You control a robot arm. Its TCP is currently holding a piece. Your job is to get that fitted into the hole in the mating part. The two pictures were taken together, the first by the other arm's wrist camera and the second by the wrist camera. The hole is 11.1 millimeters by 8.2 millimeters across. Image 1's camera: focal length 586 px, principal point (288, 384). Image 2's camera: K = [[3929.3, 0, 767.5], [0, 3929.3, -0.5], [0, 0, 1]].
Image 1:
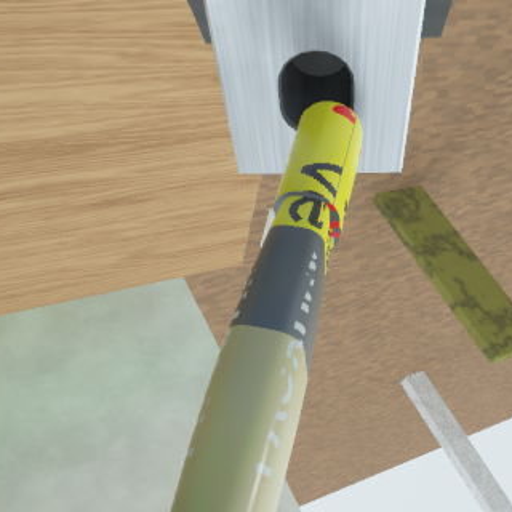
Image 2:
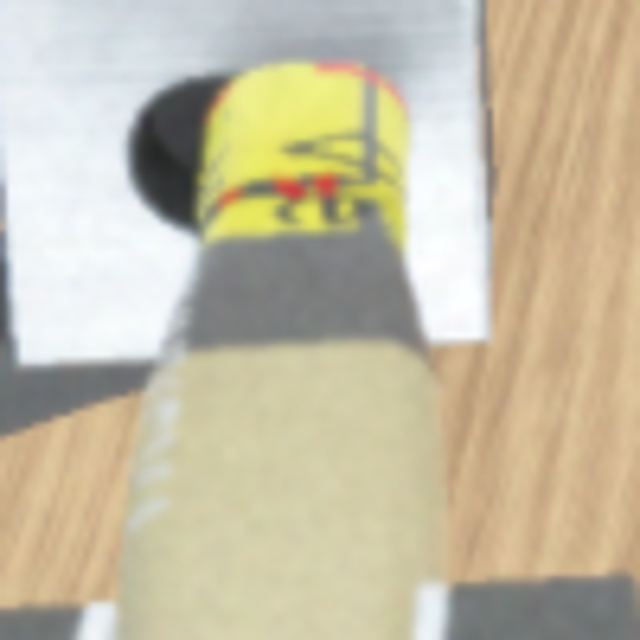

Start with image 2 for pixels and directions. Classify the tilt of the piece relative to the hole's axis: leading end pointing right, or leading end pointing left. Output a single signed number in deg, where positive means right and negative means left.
-4
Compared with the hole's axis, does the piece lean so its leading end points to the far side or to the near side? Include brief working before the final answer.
Leading end at (309, 126)
30 mm back along its center line: (293, 413)
If it were straight, that would be at (272, 303)
The difference has a component of 106.1 px to the far side
At about 21.08 px/mm, that's 106.1 / 21.08 = 5.0 mm
Its rear end leans asin(5.0 / 30) = 10° that way, so its leading end points to the near side
Answer: near side
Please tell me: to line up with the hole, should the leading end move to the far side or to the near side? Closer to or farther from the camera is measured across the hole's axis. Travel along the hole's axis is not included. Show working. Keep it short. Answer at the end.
Image 2: leading end at (309, 126), hole at (237, 155)
Image 1: leading end at (331, 135), hole at (316, 96)
Let g be the gap along the axis, d the offset away from image 2's camera, and s the offset to the right in image 2
s ≈ 3.3 mm
In image 2 it looks -2.4 mm out along the axis: 0.28 g + 0.96 d - 0.03 s = -2.4
In image 1 it looks 4.2 mm out along the axis: 0.65 g - 0.16 d + 0.75 s = 4.2
Solving: g = 1.9 mm, d = -3.0 mm
Answer: far side
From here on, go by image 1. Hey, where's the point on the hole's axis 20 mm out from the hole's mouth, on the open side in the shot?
(308, 234)
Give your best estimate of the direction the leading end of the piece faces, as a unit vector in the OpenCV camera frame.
[0.24, -0.90, 0.36]
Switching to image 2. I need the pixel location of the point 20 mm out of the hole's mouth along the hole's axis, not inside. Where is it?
(206, 268)
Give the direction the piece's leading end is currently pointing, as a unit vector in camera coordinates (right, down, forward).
[-0.08, -0.40, 0.91]
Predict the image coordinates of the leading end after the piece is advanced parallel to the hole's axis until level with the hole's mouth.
(311, 117)
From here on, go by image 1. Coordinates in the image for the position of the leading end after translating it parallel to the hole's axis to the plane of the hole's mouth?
(332, 124)
